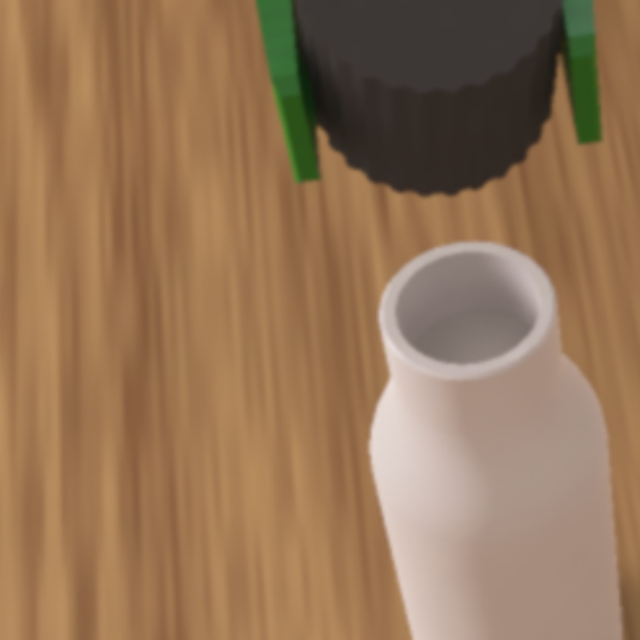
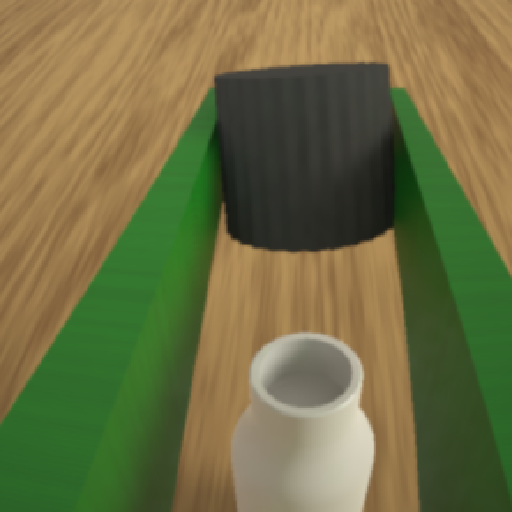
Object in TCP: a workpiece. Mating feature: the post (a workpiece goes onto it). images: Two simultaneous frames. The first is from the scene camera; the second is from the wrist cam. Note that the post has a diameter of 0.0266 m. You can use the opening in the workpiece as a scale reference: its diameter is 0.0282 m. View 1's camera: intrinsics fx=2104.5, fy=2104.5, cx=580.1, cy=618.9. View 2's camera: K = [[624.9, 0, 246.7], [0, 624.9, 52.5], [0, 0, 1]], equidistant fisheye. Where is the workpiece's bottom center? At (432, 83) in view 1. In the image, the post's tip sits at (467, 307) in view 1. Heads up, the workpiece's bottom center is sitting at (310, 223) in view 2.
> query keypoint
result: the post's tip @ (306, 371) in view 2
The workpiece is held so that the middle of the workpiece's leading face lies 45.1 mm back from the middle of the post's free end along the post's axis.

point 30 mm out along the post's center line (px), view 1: (445, 165)
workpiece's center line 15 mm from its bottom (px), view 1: (431, 26)
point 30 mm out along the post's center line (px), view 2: (309, 280)
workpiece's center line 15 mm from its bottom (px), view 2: (306, 146)
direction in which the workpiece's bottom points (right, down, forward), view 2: [0.07, 1.00, 0.03]
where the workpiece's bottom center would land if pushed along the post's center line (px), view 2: (306, 372)
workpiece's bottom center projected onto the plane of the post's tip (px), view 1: (467, 306)

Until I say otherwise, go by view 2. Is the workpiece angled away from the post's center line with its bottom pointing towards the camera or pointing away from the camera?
towards
